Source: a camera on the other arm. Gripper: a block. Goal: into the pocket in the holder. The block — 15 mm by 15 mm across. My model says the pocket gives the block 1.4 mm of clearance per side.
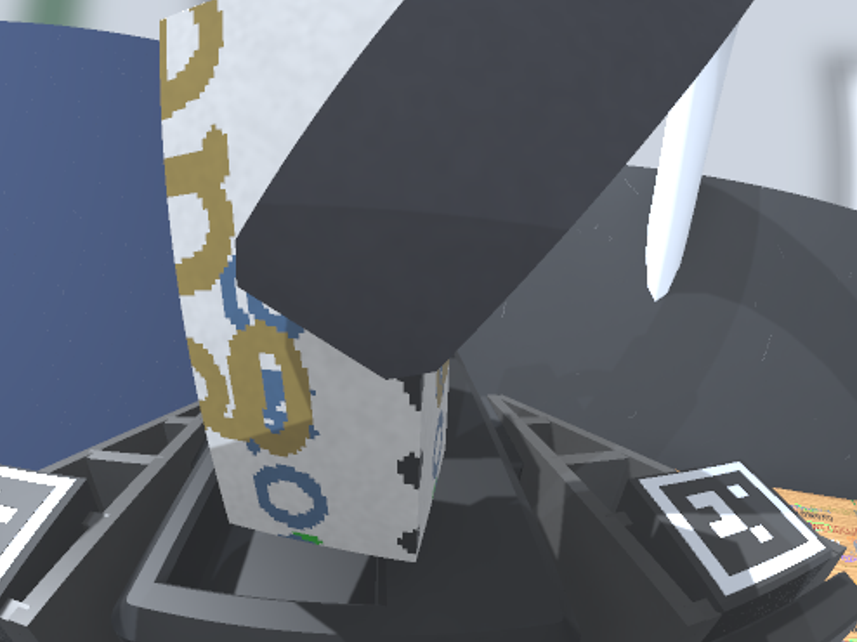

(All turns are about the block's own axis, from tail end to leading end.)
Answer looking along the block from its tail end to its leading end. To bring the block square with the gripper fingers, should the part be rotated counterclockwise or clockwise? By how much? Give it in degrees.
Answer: Counterclockwise, 25.4°
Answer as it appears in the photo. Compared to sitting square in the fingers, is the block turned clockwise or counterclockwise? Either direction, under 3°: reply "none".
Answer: Clockwise
